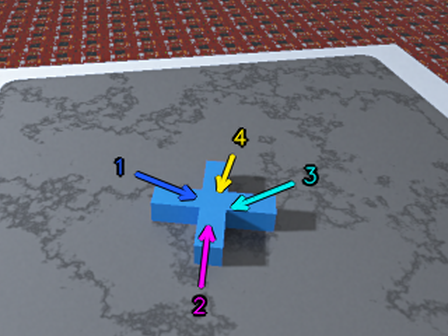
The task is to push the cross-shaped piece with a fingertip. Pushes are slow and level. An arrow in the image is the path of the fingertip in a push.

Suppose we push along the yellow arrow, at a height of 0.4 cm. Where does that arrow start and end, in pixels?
From [232, 156] to [219, 190]

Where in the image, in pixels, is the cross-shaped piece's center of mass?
[213, 208]

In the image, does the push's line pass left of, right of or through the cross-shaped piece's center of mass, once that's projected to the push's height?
Through it

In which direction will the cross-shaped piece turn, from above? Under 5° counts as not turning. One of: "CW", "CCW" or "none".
none
